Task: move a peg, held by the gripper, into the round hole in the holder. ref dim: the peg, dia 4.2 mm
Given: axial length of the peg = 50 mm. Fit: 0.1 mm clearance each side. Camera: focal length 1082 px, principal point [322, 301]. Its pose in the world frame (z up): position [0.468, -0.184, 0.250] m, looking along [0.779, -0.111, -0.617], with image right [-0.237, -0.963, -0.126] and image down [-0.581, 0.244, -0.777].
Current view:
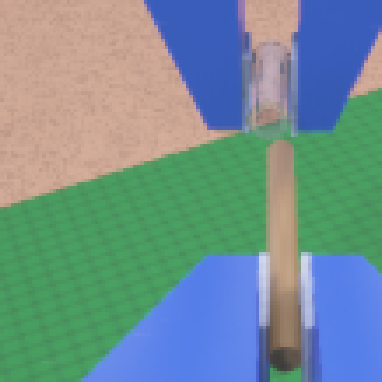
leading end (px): [281, 151]
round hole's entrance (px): [268, 120]
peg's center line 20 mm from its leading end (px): [282, 222]
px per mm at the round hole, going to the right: 6.1
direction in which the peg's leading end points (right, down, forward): [-0.04, -0.62, 0.78]
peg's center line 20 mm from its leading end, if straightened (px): [279, 220]
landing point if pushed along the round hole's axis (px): [281, 121]

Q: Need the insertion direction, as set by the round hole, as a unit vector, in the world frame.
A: [0.98, -0.22, -0.02]

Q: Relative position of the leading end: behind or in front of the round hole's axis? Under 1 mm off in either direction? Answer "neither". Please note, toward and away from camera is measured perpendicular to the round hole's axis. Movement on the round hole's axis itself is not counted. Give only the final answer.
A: neither

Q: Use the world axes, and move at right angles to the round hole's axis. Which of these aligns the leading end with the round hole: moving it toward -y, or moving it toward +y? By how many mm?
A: 2.1 mm +y

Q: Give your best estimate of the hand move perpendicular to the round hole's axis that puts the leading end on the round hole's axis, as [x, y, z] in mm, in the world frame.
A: [0.5, 2.1, 0.6]

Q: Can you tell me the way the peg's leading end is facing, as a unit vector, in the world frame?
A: [0.98, -0.20, 0.00]

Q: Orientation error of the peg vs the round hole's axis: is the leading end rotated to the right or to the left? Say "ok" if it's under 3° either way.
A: ok
